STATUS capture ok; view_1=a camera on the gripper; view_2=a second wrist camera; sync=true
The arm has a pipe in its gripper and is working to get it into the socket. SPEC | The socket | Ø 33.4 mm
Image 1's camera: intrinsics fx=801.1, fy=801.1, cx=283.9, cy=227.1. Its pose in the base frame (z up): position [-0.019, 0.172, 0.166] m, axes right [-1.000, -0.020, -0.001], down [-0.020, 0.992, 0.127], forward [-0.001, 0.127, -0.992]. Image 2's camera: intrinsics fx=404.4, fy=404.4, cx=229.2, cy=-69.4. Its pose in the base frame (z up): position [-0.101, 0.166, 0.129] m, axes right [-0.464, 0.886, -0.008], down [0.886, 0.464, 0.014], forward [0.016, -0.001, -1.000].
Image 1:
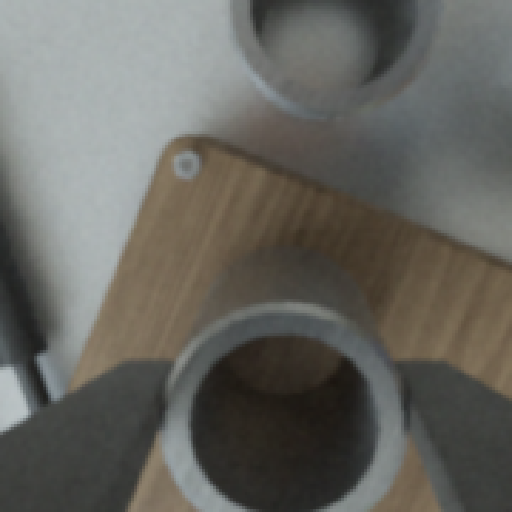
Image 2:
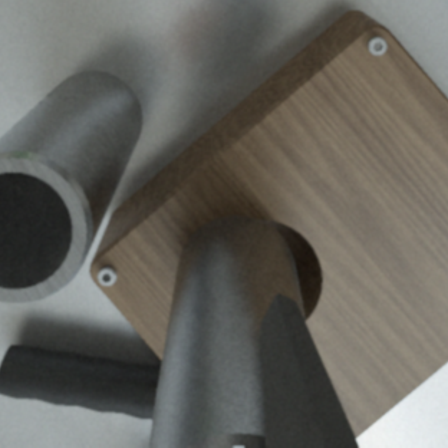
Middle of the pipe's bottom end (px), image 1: [284, 330]
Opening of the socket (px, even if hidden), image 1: [283, 368]
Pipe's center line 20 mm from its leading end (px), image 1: [284, 362]
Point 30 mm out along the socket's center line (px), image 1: [283, 427]
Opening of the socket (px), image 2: [261, 279]
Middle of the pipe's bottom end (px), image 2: [236, 274]
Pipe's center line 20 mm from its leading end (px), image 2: [237, 353]
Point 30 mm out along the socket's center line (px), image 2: [272, 411]
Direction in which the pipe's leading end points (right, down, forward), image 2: [0.00, -0.01, 1.00]
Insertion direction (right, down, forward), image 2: [0.01, -0.01, 1.00]
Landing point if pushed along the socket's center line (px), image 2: [236, 266]
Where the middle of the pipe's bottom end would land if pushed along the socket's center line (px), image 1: [284, 327]

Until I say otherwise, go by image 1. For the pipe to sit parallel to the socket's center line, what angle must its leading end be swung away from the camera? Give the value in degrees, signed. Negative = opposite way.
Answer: 0

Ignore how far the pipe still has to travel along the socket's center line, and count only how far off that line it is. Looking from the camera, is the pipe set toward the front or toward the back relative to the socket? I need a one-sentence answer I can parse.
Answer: It is set toward the front.

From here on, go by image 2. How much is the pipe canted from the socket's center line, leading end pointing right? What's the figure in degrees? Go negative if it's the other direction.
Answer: 0

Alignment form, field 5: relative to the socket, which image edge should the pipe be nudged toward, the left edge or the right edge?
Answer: Right edge

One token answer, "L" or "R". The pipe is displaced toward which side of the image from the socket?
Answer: L

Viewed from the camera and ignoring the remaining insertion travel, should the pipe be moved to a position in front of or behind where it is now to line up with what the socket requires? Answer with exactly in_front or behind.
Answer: behind

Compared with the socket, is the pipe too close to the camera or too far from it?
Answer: Too close
